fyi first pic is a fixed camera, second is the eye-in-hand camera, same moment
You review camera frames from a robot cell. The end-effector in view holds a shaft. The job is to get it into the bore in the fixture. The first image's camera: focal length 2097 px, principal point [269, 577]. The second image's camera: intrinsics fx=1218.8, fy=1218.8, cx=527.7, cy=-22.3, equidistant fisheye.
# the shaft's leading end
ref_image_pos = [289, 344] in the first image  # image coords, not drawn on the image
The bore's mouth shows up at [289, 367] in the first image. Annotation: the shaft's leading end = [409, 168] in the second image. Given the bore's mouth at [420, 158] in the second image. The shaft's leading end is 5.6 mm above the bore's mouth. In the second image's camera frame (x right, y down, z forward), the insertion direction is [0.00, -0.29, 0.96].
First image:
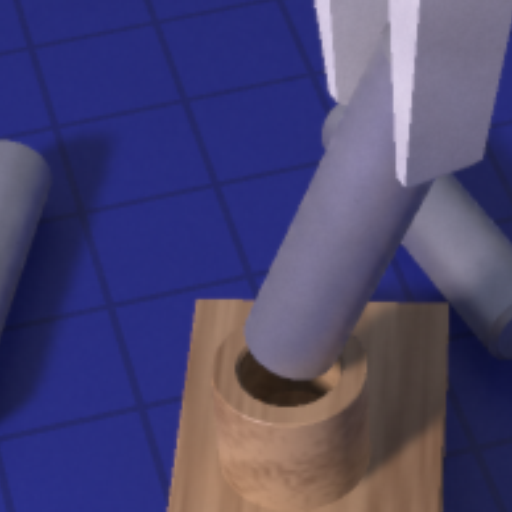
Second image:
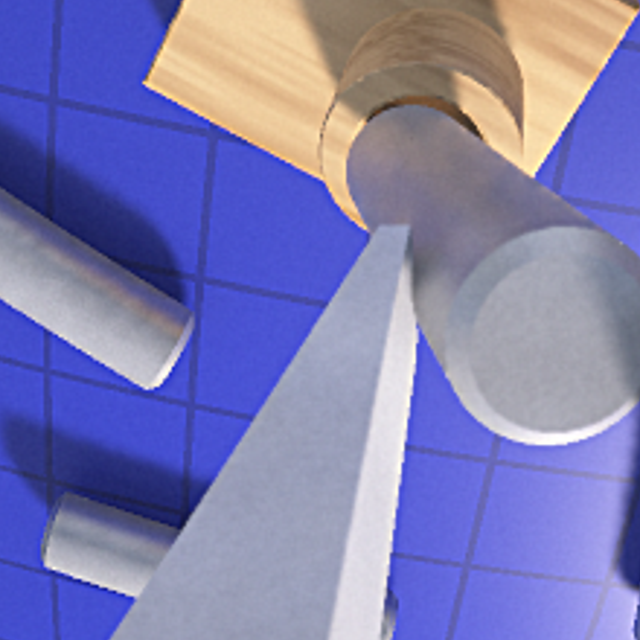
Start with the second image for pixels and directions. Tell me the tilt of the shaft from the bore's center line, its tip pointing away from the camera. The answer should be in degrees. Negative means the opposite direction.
+18

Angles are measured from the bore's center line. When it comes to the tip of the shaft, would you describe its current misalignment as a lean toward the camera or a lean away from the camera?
Away

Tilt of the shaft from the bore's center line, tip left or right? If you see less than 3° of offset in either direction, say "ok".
left

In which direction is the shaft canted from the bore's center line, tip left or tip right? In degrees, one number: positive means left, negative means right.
+11
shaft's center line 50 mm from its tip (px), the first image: [361, 201]
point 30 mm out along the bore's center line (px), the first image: [283, 270]
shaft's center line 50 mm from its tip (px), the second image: [468, 236]
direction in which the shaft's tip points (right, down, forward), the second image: [-0.25, -0.02, 0.97]
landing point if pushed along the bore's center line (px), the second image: [412, 154]
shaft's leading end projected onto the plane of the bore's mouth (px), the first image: [290, 361]

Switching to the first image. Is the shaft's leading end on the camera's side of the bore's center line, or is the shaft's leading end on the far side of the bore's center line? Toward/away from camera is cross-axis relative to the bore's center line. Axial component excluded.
far side

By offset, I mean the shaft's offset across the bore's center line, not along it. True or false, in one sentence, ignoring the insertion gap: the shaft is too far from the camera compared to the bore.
True, it is too far from the camera.
